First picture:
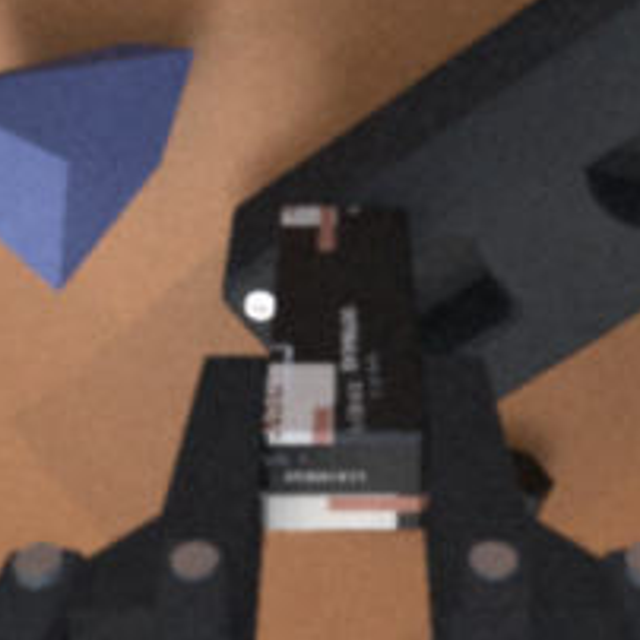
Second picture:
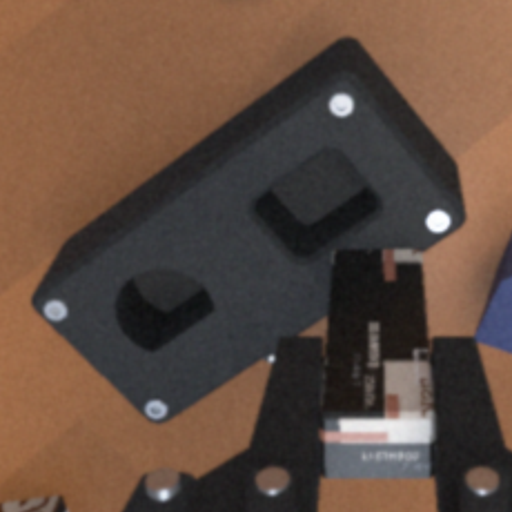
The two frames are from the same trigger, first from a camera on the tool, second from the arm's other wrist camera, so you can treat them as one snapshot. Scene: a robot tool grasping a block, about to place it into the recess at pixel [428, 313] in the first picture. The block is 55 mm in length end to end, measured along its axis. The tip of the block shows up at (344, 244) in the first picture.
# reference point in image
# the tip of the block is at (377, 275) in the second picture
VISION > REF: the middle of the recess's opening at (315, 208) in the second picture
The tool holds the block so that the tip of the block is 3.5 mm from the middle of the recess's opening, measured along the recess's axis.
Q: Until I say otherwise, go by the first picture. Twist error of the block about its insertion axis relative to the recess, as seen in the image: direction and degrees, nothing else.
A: clockwise 37°
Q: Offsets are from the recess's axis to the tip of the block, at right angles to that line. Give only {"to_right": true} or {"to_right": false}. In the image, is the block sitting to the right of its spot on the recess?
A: {"to_right": false}
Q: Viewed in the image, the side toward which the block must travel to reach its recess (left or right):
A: Right
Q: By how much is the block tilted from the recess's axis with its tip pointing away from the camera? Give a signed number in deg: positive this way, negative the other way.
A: 0
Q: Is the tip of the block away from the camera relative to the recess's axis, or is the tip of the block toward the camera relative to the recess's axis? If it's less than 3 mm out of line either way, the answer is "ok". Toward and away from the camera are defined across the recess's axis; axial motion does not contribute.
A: toward
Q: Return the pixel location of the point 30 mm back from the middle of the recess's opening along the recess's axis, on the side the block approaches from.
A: (441, 435)
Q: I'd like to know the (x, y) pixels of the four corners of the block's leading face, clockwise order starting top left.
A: (286, 209), (401, 209), (400, 279), (287, 279)
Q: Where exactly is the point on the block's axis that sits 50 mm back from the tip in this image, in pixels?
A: (344, 461)
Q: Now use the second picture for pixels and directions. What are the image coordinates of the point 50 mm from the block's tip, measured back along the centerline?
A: (377, 430)
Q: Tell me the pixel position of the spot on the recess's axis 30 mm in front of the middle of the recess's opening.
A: (305, 282)
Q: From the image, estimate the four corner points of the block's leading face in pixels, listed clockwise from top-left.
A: (337, 250), (417, 250), (417, 299), (337, 299)
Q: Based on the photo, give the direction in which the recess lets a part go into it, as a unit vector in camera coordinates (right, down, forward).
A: [0.00, -0.36, 0.93]
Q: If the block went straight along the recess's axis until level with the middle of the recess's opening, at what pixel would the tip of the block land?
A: (377, 267)
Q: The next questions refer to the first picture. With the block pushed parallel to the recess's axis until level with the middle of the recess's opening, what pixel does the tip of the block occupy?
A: (343, 233)
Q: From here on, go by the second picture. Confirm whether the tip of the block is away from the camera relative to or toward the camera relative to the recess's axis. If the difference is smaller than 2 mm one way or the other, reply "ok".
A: away
